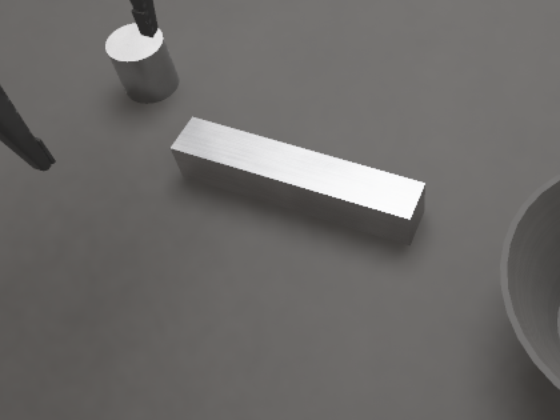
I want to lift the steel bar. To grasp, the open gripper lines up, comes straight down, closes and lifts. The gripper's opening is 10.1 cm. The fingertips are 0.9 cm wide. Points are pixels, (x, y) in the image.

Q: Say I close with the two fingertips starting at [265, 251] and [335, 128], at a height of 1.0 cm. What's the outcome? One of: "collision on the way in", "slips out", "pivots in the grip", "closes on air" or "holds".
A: holds
